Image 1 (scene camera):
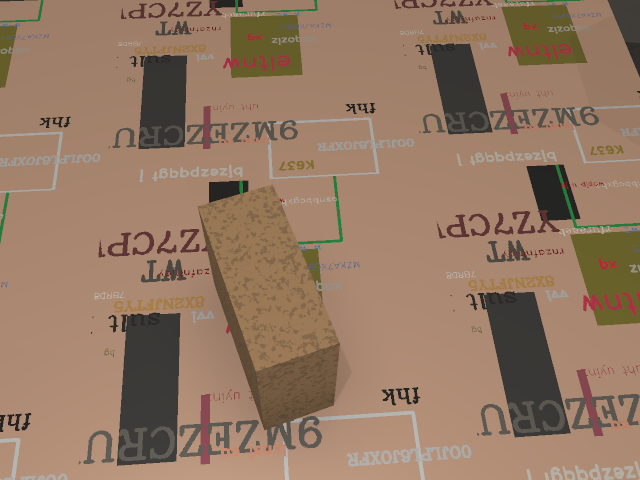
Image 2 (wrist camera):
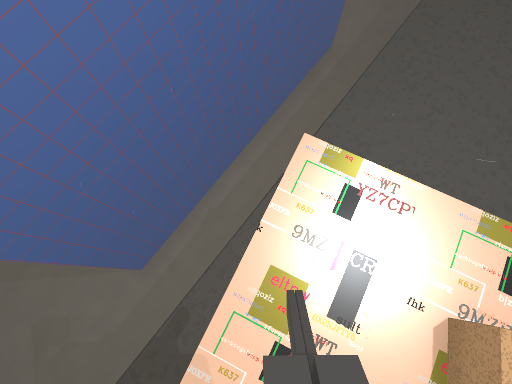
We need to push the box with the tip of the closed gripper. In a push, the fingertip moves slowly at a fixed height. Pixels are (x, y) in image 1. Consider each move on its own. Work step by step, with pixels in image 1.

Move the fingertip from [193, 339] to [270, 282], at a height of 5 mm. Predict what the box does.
Center of mass: [268, 309]
Looking along the push, its line passes 25 mm left of the center of mass.
Pushing on the left turns it clockwise.
Answer: It slides, and turns clockwise by about 40° (seen from above).

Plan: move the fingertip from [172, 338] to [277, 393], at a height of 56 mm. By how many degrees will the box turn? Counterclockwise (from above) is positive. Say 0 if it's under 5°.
Center of mass: [268, 309]
Looking along the push, its line passes 40 mm right of the center of mass.
Pushing on the right turns it counterclockwise.
Answer: 10
